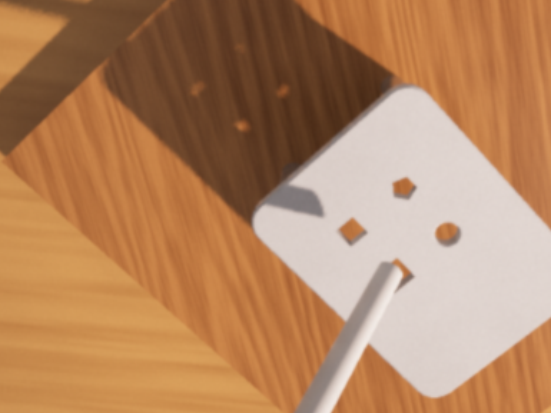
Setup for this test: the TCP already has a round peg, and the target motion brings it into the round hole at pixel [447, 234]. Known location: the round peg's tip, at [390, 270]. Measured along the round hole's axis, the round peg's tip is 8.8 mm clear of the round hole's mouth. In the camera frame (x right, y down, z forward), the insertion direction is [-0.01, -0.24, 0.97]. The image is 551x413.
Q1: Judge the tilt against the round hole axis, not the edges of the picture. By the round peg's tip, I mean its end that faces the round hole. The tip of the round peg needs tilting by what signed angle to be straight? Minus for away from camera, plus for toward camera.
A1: -13°
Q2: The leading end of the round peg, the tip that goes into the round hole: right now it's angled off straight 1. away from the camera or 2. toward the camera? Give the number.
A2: 2
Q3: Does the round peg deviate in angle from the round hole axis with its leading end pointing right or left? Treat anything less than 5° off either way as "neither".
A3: right
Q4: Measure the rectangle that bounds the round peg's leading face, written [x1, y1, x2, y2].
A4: [378, 261, 401, 279]
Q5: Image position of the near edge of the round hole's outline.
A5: [444, 223]
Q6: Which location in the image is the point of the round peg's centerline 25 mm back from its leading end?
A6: [315, 406]
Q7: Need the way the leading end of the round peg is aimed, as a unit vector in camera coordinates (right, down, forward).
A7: [0.47, -0.53, 0.71]
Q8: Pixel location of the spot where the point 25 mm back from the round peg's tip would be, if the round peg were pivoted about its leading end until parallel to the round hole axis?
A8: [409, 377]
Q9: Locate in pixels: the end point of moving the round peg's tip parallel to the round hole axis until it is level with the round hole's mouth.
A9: [385, 244]
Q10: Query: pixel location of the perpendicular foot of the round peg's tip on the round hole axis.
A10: [457, 259]
